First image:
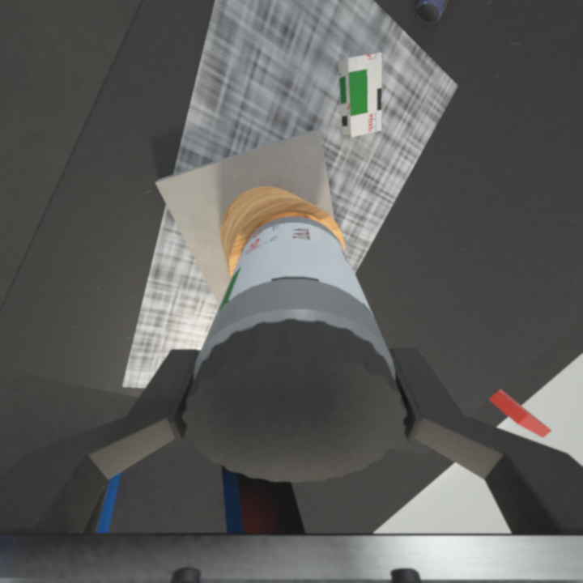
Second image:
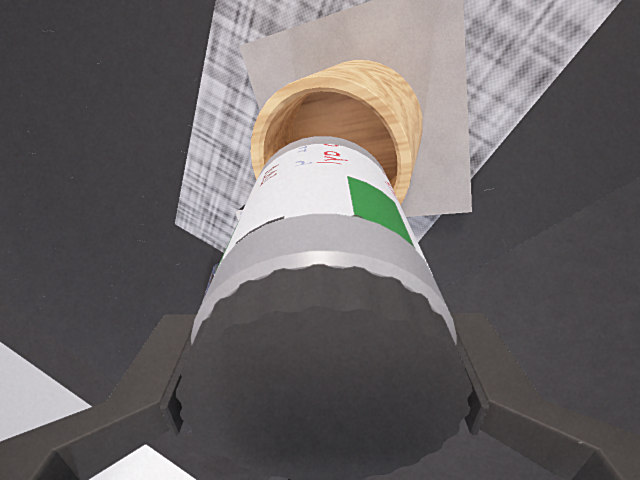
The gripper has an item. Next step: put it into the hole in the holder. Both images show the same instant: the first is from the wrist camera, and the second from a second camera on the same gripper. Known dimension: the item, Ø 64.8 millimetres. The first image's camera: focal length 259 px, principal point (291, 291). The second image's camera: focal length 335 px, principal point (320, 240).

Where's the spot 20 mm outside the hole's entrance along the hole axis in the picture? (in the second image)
(312, 182)
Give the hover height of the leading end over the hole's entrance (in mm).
22.8
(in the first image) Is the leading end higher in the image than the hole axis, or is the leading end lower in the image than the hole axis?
Higher
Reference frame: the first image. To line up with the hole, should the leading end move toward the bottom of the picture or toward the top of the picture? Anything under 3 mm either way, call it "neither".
Down
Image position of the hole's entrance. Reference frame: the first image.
(291, 265)
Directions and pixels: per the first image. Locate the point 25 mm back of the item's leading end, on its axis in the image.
(293, 287)
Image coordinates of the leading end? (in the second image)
(322, 203)
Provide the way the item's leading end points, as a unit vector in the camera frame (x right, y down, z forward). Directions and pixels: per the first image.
[0.00, -0.52, 0.85]
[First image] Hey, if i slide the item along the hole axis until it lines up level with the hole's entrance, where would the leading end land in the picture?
(283, 254)
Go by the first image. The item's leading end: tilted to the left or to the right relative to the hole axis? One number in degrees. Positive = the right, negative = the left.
18
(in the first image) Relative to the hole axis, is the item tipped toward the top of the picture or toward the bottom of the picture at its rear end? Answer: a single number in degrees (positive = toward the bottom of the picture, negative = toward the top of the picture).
2
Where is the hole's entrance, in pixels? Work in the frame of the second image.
(325, 167)
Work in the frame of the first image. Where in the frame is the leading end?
(293, 267)
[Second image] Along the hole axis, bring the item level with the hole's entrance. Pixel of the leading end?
(335, 184)
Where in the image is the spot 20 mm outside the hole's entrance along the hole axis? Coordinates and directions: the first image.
(300, 276)
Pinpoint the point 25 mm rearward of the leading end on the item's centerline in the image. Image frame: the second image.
(322, 229)
